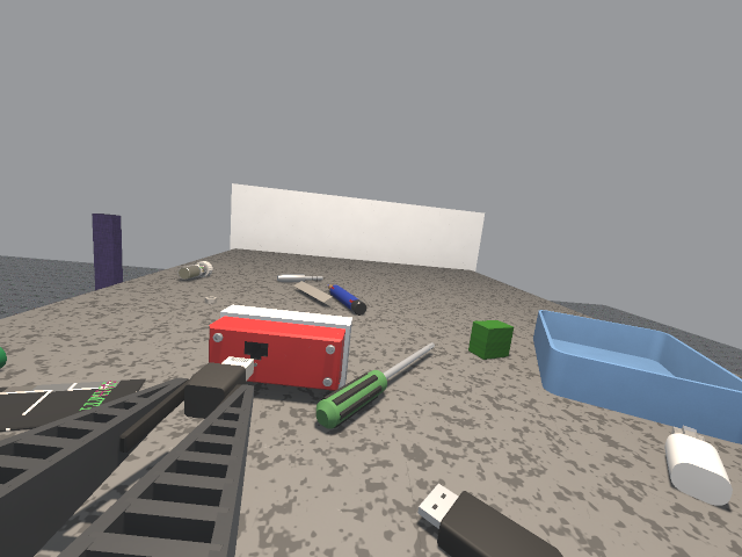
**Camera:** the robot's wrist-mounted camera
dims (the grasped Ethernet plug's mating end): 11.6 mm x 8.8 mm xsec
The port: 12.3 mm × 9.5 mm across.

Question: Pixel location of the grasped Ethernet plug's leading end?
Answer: (241, 364)
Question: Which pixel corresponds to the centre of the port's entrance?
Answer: (256, 349)
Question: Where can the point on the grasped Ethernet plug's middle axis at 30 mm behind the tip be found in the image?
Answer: (207, 399)
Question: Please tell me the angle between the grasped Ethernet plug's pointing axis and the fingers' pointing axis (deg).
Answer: 0 degrees
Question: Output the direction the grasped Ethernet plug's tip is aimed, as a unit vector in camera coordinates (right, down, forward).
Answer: [0.02, -0.17, 0.98]
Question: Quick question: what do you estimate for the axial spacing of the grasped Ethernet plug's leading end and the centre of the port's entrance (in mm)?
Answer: 18.2 mm
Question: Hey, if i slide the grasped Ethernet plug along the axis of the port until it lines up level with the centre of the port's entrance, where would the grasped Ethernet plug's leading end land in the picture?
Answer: (256, 349)
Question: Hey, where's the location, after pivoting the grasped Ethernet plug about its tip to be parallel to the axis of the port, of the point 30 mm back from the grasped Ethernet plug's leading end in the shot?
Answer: (207, 399)
